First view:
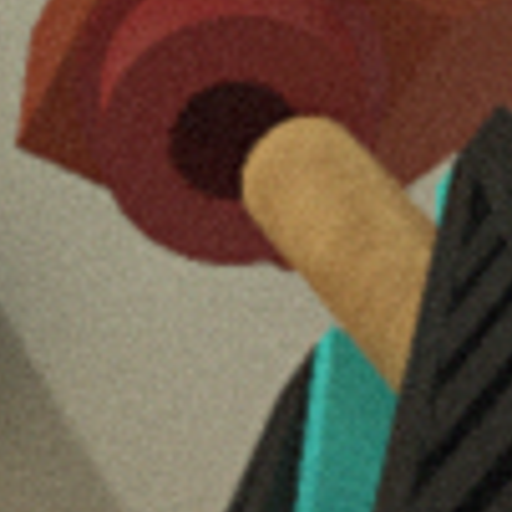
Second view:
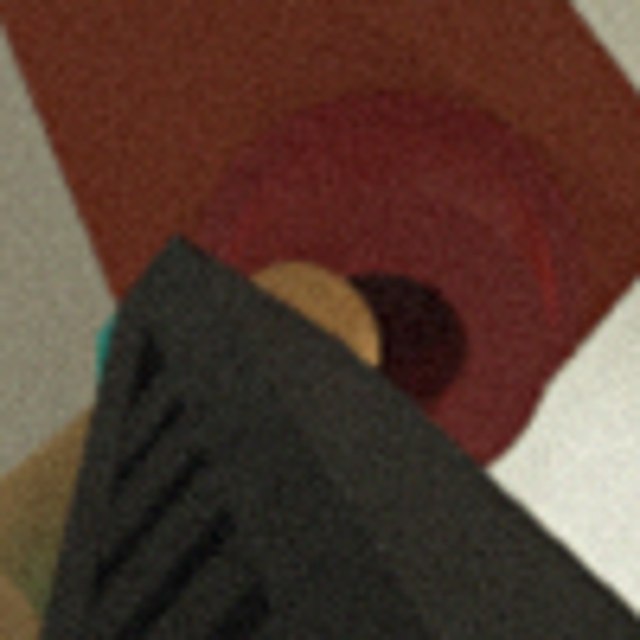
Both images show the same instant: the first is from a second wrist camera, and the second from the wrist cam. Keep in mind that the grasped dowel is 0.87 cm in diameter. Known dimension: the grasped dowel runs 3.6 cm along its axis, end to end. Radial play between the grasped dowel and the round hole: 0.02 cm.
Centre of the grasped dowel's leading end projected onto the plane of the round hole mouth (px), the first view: (297, 159)
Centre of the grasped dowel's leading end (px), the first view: (300, 175)
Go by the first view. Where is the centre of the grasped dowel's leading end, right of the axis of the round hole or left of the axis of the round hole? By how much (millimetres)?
4.0 mm right
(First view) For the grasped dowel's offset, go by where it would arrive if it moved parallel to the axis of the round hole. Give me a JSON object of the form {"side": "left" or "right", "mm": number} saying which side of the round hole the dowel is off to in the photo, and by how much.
{"side": "right", "mm": 4.0}
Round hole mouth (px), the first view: (237, 144)
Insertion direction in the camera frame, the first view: [-0.16, -0.54, 0.82]
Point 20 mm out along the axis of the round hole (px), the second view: (355, 526)
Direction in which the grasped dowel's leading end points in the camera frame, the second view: [0.46, -0.43, 0.78]
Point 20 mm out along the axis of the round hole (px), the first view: (255, 291)
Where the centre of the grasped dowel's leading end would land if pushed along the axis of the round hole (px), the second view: (308, 319)
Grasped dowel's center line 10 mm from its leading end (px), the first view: (361, 243)
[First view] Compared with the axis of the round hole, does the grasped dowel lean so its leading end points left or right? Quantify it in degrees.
18° left
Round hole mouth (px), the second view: (381, 348)
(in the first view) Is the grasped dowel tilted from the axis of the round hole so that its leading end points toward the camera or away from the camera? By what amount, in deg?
4° toward
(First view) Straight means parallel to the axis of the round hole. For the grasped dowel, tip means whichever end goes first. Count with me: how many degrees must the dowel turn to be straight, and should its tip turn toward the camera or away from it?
4 degrees, away from the camera.
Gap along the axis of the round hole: 2.5 mm
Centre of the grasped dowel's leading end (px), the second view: (303, 338)
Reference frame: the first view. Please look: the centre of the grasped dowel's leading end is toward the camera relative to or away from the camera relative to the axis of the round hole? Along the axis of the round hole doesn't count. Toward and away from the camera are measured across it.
Away
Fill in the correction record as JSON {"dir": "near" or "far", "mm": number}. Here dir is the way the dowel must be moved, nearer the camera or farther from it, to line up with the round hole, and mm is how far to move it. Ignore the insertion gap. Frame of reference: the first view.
{"dir": "near", "mm": 1.8}
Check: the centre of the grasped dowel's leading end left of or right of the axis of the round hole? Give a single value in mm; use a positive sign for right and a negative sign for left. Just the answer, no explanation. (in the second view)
-4.3
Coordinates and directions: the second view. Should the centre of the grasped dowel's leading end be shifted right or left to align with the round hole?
Right
